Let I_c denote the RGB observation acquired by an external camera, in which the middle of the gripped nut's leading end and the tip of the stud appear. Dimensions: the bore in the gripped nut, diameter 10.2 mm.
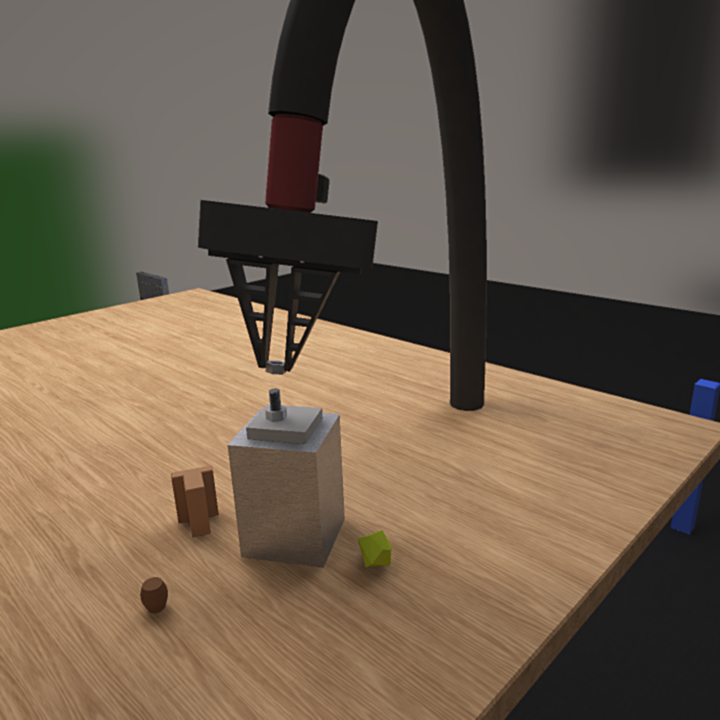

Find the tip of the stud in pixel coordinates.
(274, 390)
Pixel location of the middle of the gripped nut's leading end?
(275, 372)
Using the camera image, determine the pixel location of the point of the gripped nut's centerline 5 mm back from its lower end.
(276, 366)
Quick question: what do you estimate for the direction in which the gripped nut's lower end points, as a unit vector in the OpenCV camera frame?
[-0.12, 0.97, 0.22]
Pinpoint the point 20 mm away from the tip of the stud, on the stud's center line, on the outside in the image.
(272, 368)
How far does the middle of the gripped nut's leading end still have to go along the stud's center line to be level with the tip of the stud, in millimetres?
12.1 mm
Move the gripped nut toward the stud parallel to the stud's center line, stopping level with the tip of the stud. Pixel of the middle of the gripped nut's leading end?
(276, 385)
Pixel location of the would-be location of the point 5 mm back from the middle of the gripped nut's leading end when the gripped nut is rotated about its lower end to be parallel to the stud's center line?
(275, 366)
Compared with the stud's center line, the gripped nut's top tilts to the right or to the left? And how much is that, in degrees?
Right, 9.6°
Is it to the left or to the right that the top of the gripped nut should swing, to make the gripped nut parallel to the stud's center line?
Left
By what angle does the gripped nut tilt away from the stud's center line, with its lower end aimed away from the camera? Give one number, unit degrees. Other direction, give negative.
-5.6
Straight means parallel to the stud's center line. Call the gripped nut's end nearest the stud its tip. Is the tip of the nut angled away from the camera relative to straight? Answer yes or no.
no
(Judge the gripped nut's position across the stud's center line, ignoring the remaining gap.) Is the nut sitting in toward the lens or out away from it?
out
